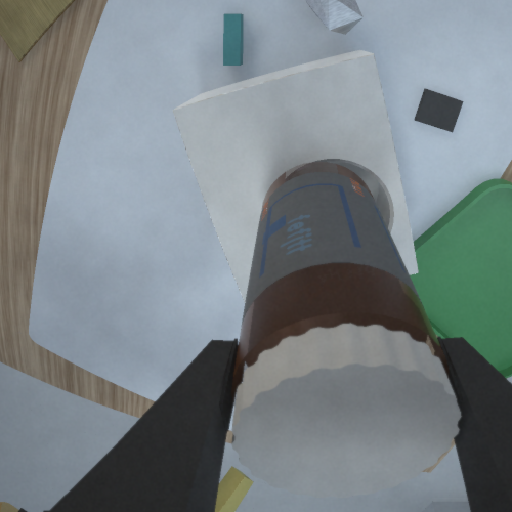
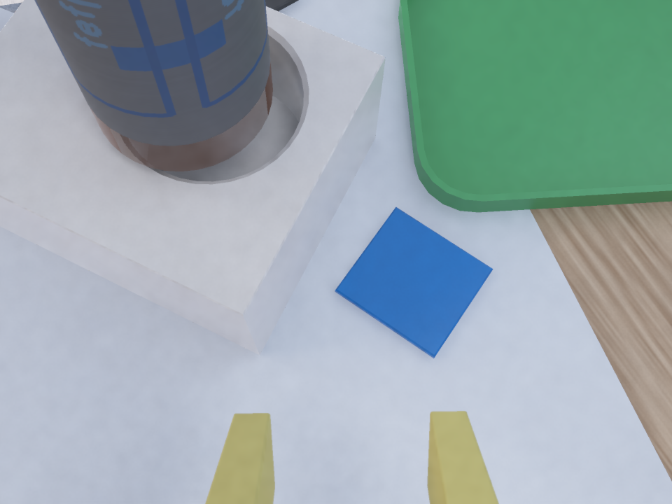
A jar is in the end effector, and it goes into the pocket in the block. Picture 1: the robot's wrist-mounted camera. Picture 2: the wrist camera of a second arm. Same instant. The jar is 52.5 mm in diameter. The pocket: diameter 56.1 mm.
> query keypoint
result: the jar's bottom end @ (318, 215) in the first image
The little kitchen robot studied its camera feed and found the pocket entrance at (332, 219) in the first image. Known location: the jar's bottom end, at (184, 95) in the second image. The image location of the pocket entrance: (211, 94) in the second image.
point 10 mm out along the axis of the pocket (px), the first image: (333, 228)
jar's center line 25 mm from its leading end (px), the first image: (321, 239)
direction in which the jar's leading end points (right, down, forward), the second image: [-0.03, 0.36, 0.93]
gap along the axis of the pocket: 4 mm
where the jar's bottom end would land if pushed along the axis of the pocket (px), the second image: (186, 101)
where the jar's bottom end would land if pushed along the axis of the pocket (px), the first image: (318, 211)
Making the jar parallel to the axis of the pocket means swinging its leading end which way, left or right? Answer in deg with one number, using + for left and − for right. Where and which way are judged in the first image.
-2.0
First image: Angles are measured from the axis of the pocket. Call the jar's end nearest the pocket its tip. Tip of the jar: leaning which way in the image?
Left
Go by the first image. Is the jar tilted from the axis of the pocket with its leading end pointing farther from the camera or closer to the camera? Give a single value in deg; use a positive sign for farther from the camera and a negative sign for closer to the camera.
0.2
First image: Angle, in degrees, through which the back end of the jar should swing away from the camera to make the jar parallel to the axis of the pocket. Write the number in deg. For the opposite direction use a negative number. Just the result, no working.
0.2
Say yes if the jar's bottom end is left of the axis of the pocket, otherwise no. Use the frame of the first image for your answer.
yes
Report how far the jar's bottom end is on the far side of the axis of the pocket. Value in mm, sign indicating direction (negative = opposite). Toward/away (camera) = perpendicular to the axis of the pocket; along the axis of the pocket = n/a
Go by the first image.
-4
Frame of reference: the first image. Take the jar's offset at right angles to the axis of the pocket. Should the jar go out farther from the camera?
Yes
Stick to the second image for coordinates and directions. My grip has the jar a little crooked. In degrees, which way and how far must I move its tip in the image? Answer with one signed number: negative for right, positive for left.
-1.5°
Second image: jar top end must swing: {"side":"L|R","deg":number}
{"side":"L","deg":1.5}
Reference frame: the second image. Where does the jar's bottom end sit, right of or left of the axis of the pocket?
left
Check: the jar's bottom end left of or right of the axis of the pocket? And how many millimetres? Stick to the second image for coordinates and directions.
8 mm left
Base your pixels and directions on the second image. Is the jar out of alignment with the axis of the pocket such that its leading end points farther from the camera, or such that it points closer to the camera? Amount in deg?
1.3 deg closer
